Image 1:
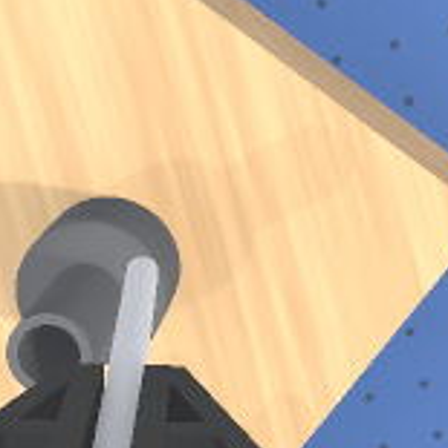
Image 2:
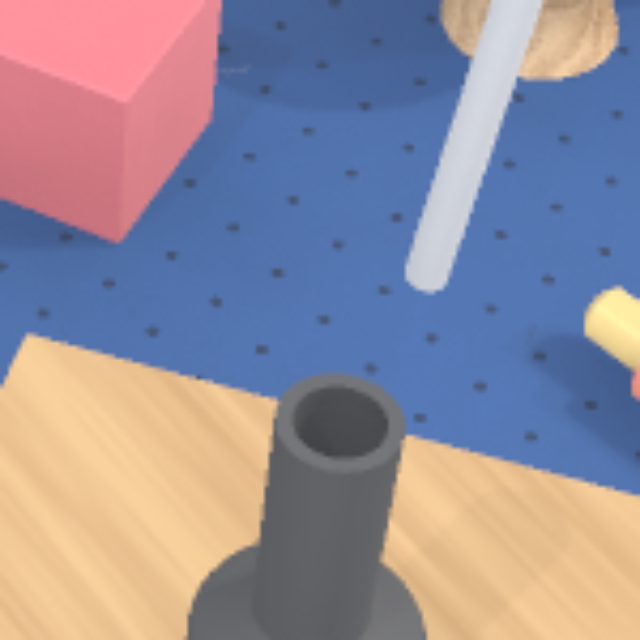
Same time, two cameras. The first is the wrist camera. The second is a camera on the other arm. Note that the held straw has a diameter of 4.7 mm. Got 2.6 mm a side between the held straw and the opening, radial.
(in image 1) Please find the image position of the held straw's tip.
[142, 271]
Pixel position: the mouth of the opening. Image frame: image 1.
[48, 355]
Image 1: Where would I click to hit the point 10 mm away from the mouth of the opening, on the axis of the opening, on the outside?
[34, 375]
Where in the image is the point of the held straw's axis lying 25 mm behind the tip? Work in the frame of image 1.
[134, 322]
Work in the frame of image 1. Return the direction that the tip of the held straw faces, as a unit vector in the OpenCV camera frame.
[-0.03, -0.27, 0.96]
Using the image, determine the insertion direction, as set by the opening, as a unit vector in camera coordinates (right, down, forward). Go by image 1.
[0.08, -0.24, 0.97]
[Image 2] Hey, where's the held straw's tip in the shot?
[425, 275]
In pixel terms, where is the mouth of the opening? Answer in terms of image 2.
[340, 422]
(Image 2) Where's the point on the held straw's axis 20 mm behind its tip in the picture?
[472, 136]
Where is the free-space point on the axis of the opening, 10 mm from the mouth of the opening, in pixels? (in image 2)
[350, 355]
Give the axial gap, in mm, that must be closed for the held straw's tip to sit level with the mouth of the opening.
3 mm
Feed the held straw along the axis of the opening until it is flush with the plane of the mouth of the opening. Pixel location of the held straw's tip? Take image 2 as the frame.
[422, 294]
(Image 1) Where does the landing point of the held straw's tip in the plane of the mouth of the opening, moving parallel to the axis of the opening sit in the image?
[145, 266]
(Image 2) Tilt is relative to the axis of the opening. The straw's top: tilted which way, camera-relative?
Away from the camera.
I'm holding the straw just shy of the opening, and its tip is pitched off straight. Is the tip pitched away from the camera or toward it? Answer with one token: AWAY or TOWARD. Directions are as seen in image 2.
TOWARD
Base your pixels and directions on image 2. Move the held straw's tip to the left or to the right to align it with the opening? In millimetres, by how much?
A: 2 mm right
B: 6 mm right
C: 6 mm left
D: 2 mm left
C
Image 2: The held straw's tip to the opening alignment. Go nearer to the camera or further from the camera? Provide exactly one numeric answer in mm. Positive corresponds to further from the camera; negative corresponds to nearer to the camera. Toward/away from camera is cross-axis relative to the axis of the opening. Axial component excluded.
-20
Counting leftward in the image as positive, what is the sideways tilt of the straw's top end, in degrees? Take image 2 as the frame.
-6°
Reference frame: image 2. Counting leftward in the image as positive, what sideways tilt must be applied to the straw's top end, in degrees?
6°
